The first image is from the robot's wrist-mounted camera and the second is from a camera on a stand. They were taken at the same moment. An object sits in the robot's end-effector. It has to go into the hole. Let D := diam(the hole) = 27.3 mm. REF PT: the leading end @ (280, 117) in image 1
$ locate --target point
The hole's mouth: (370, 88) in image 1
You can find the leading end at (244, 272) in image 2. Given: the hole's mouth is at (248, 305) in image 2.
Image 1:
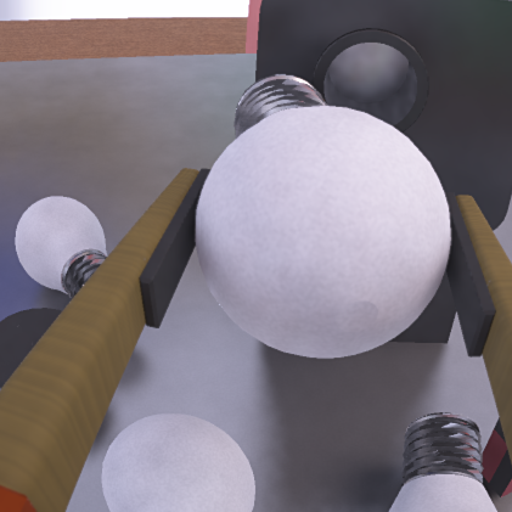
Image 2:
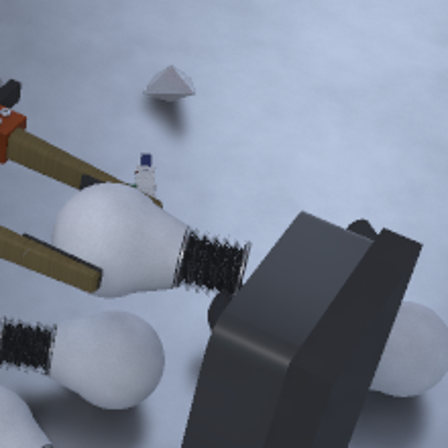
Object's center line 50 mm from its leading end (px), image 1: (317, 217)
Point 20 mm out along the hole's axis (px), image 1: (373, 111)
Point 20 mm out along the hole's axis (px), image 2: (201, 283)
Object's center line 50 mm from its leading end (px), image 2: (121, 243)
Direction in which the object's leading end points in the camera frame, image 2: [0.96, 0.24, -0.14]
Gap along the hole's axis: 12 mm
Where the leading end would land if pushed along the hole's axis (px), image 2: (271, 284)
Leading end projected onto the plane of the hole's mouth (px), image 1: (285, 103)
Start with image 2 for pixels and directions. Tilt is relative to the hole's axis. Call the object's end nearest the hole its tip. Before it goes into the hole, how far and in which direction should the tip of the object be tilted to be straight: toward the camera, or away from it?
11.0° toward the camera
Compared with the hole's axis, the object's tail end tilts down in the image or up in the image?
Down
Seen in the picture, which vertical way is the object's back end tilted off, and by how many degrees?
Down, 10.9°
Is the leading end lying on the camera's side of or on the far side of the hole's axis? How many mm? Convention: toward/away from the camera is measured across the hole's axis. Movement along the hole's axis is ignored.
Far side, 23 mm
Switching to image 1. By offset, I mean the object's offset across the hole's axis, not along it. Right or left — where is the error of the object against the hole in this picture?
Left
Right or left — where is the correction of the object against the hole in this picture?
Right
